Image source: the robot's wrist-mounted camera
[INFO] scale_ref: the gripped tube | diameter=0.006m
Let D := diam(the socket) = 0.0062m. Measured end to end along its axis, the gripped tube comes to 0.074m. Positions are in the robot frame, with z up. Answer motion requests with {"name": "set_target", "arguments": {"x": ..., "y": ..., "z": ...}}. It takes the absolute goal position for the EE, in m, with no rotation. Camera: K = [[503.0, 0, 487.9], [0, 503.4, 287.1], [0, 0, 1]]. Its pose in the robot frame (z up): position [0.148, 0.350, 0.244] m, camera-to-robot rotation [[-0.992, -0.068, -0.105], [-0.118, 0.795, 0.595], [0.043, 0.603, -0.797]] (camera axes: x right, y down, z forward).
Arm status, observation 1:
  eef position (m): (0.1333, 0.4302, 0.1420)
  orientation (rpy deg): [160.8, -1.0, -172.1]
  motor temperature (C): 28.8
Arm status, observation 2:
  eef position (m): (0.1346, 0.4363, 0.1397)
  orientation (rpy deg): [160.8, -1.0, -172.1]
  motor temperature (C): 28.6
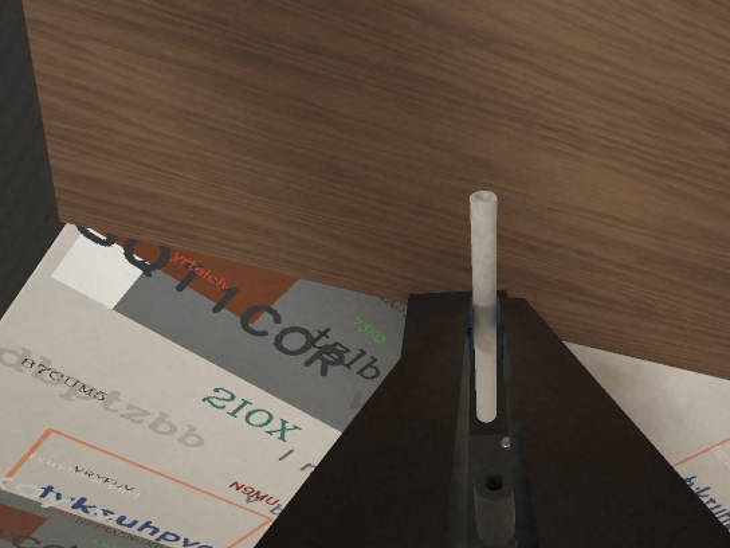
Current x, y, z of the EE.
(0.1346, 0.4363, 0.1397)
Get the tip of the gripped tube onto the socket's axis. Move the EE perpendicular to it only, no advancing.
{"name": "set_target", "arguments": {"x": 0.1329, "y": 0.4361, "z": 0.1479}}
